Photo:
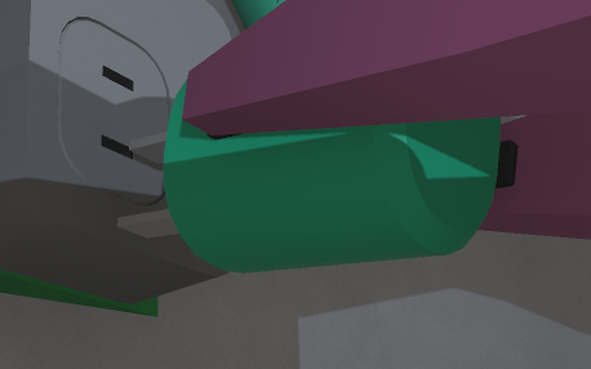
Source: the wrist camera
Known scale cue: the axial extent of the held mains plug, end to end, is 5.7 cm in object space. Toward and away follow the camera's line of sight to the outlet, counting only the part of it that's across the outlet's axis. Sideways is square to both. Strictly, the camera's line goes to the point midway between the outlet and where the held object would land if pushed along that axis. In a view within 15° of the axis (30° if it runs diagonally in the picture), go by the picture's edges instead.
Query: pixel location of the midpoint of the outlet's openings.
x=117, y=112
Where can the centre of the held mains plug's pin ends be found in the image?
x=137, y=190
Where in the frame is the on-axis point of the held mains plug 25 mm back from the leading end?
x=252, y=167
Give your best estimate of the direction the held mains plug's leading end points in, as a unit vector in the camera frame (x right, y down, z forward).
[-0.74, 0.00, 0.67]
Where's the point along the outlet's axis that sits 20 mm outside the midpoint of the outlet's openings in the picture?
x=204, y=66
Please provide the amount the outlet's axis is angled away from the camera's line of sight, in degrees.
48.5°
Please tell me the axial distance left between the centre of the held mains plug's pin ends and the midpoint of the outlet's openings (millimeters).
3.7 mm
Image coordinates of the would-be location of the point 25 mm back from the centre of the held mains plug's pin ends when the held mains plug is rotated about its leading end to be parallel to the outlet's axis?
x=254, y=138
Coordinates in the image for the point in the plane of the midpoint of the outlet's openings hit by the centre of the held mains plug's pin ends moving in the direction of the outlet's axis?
x=121, y=196
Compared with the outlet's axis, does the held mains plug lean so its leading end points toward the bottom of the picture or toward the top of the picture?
up
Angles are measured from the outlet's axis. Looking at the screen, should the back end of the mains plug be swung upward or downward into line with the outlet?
upward
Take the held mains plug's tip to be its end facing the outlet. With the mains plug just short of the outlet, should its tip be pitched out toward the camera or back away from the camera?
Out toward the camera
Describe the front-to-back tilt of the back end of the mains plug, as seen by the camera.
Leaning toward the camera
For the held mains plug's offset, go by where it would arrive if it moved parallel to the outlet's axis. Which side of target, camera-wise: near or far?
Near.
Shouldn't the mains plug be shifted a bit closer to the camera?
No
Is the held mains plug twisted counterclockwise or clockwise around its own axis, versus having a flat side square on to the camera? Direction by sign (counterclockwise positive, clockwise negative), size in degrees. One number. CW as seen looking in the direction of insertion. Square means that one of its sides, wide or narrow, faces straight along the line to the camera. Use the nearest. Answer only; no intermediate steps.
-27.1
